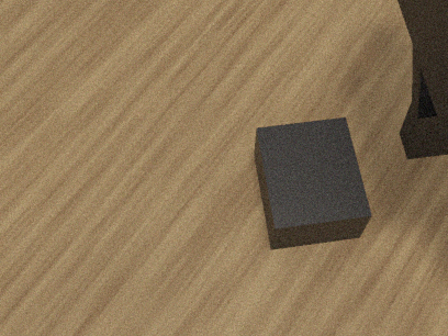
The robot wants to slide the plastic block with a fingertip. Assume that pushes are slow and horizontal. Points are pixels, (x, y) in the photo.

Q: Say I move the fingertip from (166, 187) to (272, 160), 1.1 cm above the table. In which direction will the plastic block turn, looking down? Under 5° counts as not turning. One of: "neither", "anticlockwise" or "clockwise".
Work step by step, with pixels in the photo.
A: In the photo, it goes mostly right.
The center of mass is at (308, 183).
The push's line passes above the center of mass.
Pushing right, above the center of mass, turns it clockwise.
Answer: clockwise
